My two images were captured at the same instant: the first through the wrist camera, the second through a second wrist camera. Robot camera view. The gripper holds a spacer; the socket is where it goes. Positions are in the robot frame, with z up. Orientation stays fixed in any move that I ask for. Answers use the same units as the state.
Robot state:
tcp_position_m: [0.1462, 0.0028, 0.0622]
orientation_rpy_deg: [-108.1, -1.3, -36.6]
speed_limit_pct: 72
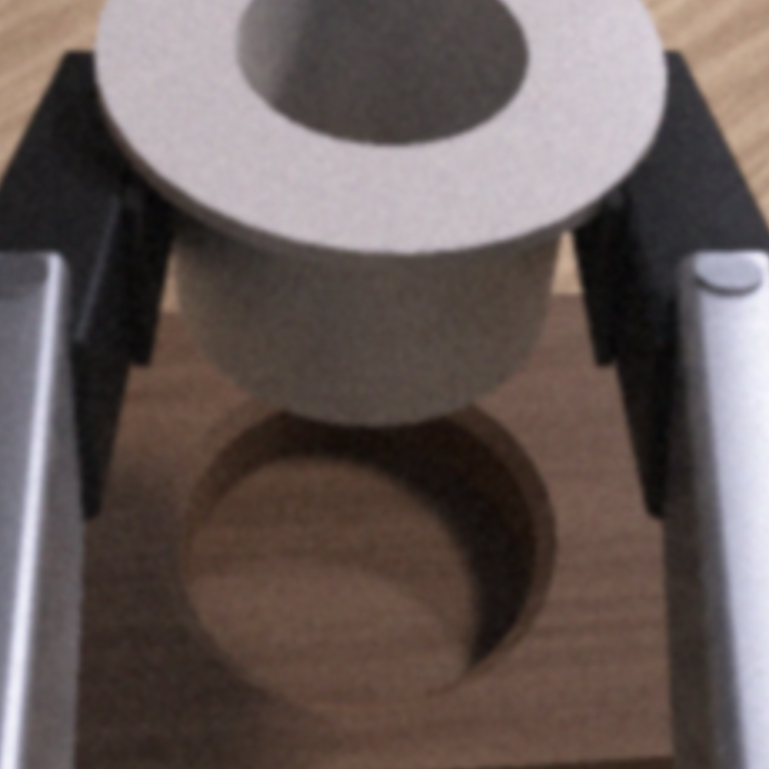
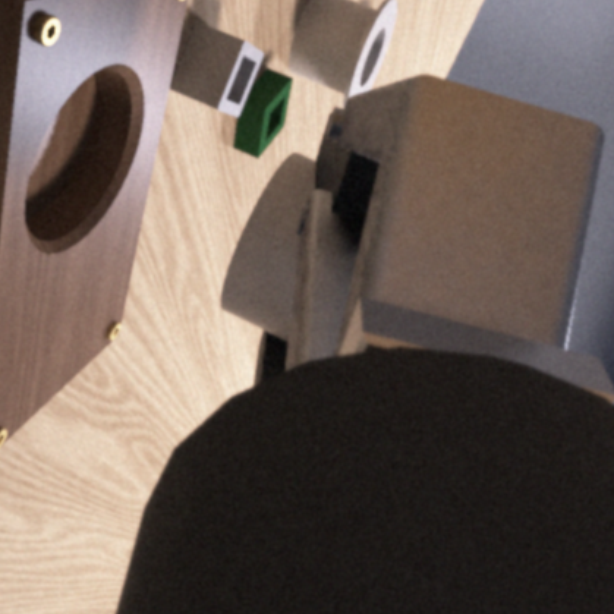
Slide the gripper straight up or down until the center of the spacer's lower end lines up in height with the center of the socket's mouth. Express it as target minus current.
[0.0000, 0.0000, -0.0382]
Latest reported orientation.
[-108.1, -1.3, -36.6]
